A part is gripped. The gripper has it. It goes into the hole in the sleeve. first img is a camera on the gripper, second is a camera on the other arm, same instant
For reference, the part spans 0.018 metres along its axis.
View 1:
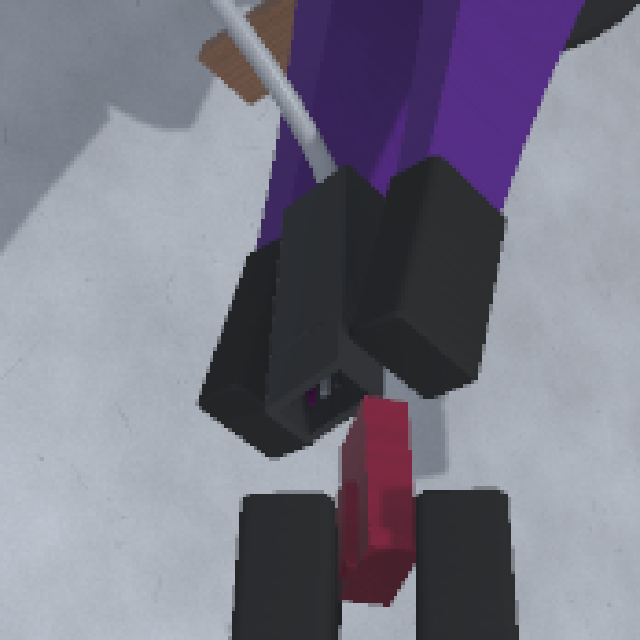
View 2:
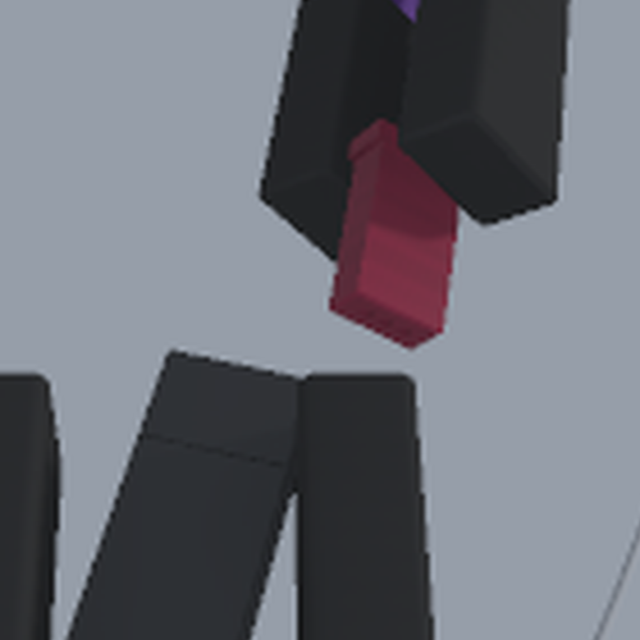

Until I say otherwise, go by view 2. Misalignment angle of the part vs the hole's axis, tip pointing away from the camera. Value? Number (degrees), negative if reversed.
6
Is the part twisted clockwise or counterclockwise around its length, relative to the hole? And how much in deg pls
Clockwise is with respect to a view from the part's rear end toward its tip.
counterclockwise, 32 degrees
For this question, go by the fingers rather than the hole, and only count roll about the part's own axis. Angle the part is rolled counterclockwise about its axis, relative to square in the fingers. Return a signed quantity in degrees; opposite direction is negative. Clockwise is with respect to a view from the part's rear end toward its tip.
-18
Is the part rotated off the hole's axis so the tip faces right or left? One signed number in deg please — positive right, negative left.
5
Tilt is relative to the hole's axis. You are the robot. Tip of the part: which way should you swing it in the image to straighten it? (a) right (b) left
b
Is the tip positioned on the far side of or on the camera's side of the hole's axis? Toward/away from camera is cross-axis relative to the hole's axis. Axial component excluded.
far side
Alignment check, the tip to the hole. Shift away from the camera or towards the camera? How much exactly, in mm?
towards, 1.3 mm
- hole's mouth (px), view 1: (323, 403)
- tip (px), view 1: (373, 423)
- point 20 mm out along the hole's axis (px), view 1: (317, 540)
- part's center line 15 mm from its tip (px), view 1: (378, 549)
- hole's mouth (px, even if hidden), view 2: (239, 391)
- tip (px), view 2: (385, 323)
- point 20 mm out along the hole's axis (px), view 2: (296, 210)
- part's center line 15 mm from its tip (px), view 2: (408, 182)
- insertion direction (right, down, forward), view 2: [-0.25, 0.75, -0.61]
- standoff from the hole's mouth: 11.6 mm
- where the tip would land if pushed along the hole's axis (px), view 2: (357, 433)
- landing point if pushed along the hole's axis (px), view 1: (373, 347)
